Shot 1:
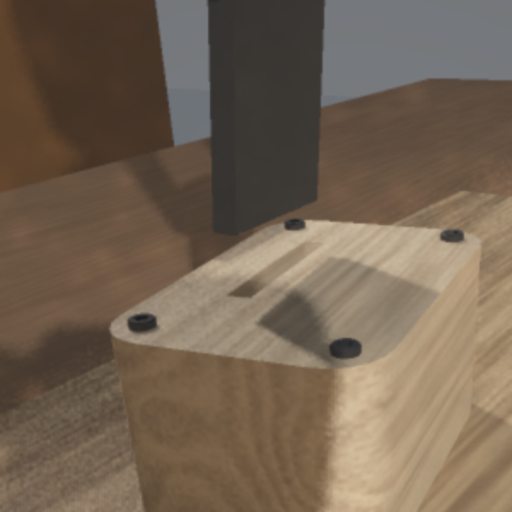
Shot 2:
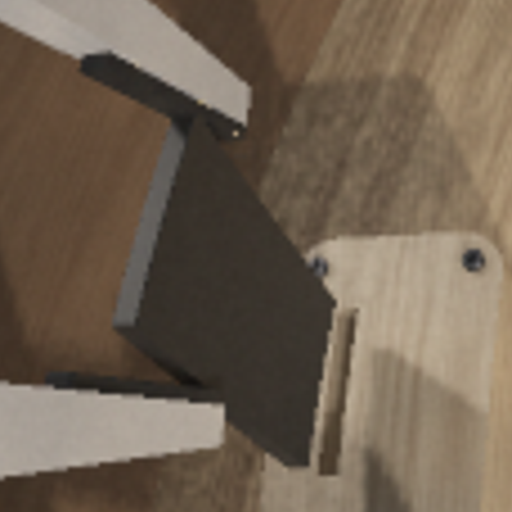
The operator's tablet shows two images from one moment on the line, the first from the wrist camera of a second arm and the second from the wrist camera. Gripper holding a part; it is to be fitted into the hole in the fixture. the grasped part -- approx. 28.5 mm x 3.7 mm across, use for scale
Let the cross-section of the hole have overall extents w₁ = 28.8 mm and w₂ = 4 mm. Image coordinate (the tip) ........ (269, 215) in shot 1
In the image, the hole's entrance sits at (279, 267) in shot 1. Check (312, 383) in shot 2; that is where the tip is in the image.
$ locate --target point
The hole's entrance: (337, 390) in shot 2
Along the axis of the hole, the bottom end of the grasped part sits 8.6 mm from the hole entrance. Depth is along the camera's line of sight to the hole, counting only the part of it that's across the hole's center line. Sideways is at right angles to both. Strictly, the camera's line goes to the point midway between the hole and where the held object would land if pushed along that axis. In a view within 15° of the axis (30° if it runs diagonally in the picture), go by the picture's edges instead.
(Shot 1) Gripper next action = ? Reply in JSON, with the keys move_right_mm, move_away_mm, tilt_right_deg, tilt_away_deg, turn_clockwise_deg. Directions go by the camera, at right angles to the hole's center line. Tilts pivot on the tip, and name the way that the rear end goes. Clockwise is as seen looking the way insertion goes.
{"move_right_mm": 1.0, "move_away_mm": 1.2, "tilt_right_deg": -5, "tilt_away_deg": -2, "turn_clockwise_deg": -1}
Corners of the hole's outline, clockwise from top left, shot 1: (226, 295), (304, 241), (325, 243), (250, 298)
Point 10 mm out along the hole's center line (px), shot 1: (275, 204)
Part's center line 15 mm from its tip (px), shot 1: (270, 111)
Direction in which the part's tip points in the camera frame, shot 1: [-0.04, 0.87, 0.49]
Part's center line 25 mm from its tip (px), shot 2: (249, 318)
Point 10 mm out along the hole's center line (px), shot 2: (311, 371)
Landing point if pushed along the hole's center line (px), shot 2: (334, 399)
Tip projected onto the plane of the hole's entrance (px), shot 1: (273, 269)
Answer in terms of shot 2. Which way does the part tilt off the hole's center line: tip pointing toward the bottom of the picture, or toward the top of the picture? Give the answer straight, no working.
Down
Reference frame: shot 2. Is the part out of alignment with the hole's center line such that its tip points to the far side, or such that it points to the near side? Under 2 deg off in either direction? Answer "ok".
ok
